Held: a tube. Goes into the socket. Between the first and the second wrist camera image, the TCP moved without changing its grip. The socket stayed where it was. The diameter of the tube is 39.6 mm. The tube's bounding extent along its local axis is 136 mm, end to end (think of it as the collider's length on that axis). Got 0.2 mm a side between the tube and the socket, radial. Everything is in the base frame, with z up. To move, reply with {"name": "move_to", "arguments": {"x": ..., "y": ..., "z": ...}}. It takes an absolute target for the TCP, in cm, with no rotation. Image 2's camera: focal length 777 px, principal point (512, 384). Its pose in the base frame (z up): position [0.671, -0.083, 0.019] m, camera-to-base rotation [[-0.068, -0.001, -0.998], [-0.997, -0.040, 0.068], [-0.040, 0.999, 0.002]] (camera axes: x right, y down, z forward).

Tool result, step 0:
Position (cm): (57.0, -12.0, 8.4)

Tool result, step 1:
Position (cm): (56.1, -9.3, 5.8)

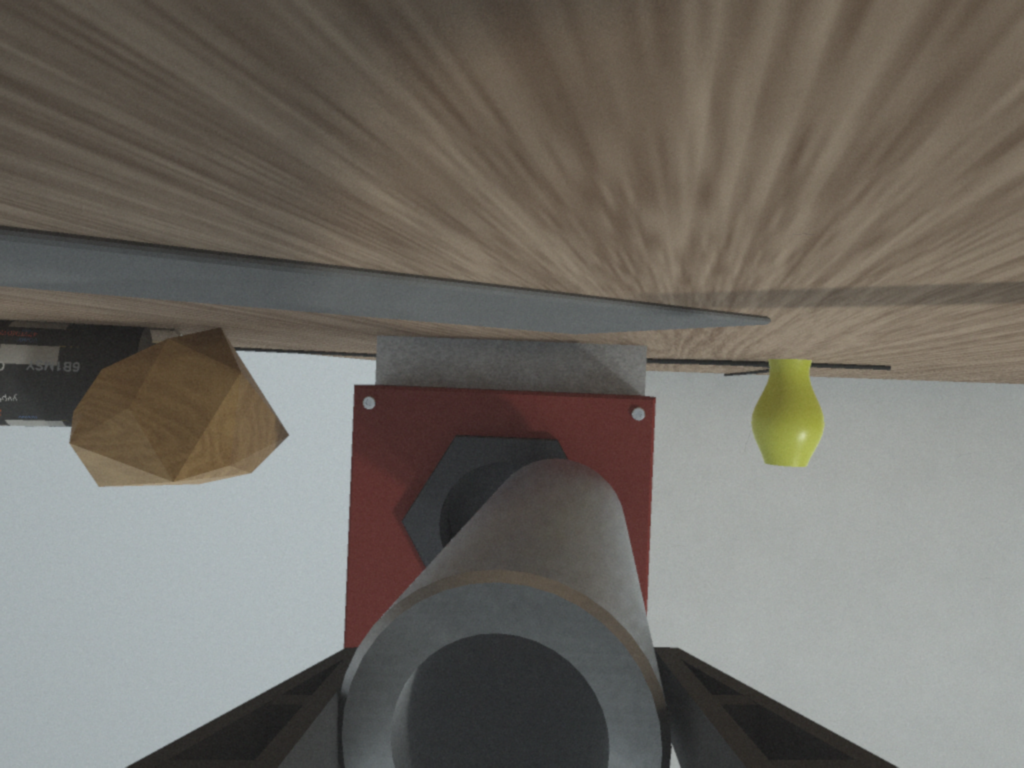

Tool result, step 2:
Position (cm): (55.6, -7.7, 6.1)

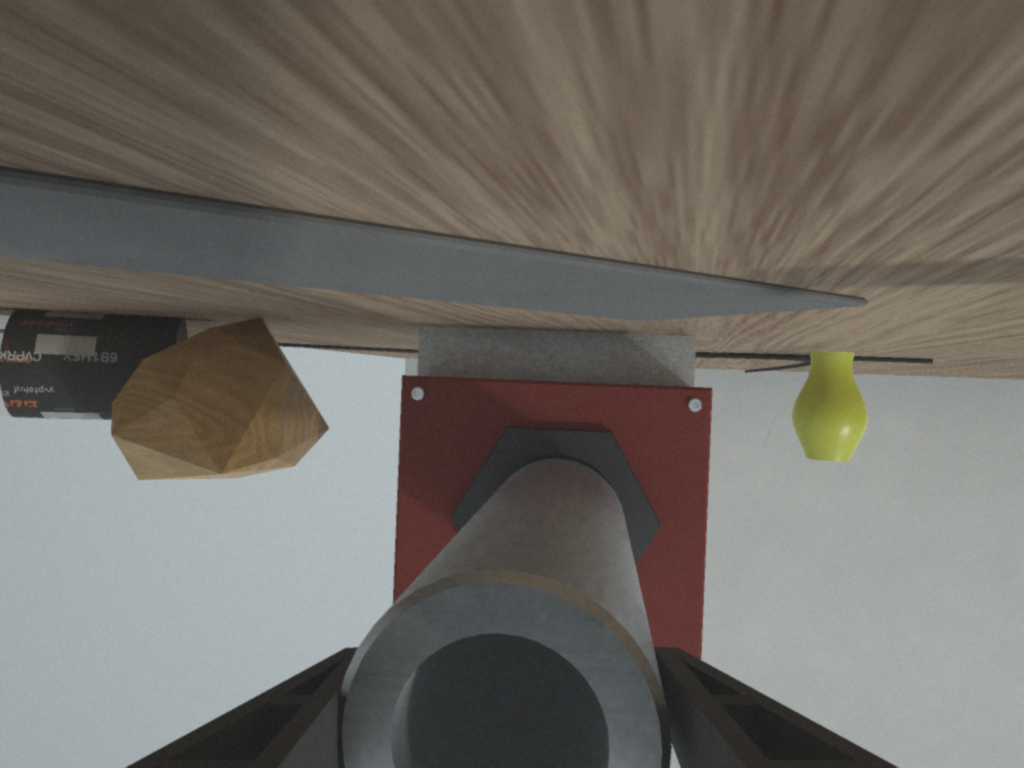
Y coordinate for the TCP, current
-7.7 cm

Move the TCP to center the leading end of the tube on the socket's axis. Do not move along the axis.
{"name": "move_to", "arguments": {"x": 55.6, "y": -7.7, "z": 6.1}}

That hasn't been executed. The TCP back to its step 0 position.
{"name": "move_to", "arguments": {"x": 57.0, "y": -12.0, "z": 8.4}}
